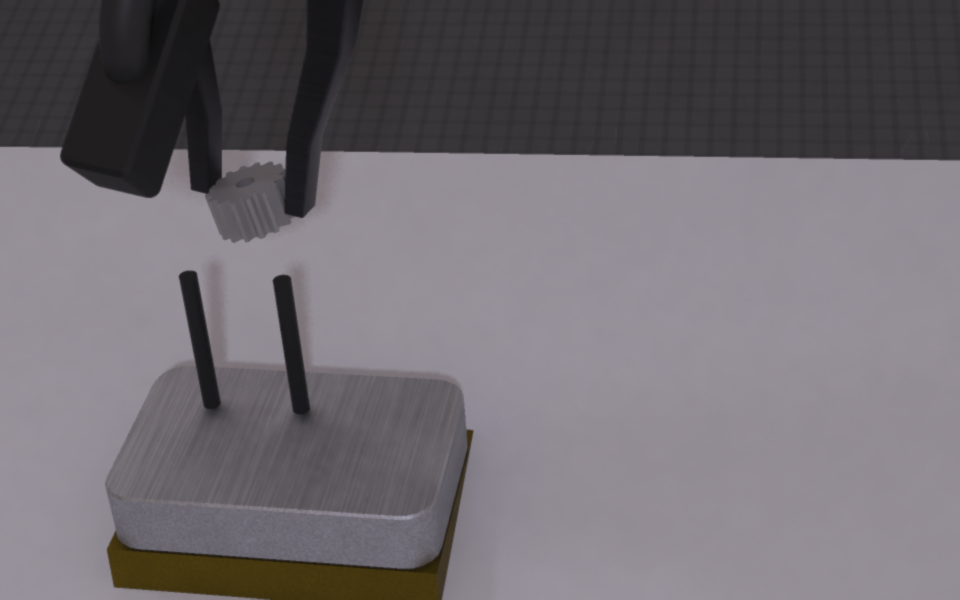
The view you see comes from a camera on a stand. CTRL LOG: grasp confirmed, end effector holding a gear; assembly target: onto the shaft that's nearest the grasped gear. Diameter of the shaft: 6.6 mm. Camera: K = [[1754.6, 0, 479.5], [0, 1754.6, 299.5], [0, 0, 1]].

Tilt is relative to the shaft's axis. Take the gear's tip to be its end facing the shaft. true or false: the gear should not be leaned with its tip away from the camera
false
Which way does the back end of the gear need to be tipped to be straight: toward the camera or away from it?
The back end needs to be tipped toward the camera.
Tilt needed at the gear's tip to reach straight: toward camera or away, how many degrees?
Away, 7°
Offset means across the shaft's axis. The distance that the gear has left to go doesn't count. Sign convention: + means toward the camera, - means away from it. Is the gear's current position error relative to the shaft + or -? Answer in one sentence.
The error is -.
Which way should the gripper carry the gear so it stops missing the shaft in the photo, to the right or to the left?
It should carry it to the right.
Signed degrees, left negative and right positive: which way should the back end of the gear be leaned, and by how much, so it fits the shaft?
+11°
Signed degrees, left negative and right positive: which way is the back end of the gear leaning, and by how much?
-11°
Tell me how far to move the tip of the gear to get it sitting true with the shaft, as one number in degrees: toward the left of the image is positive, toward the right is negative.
11°
